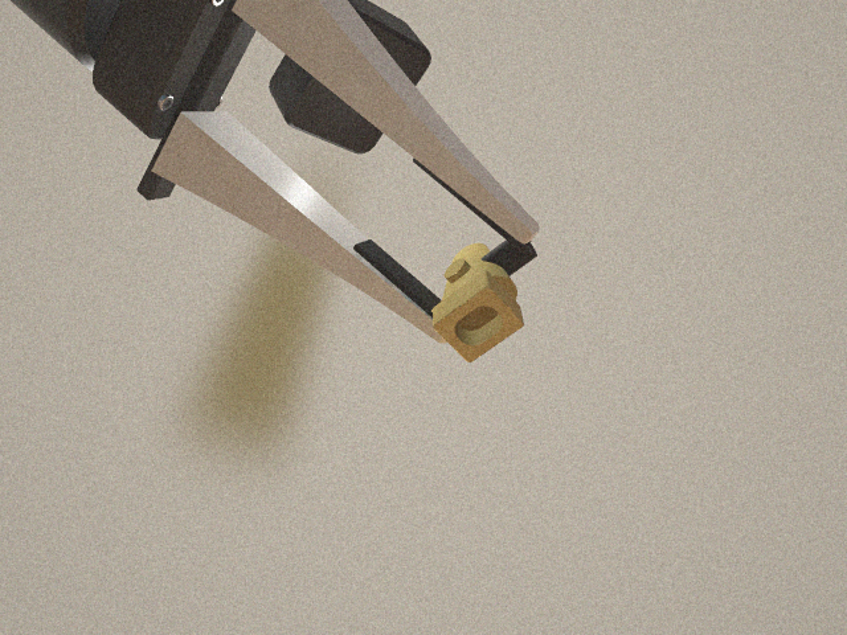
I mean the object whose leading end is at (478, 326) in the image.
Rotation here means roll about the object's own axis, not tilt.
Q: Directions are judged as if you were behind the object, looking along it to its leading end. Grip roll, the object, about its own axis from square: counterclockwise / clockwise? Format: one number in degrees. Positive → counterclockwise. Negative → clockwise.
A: 16

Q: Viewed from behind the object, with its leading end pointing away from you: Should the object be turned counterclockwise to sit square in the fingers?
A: no
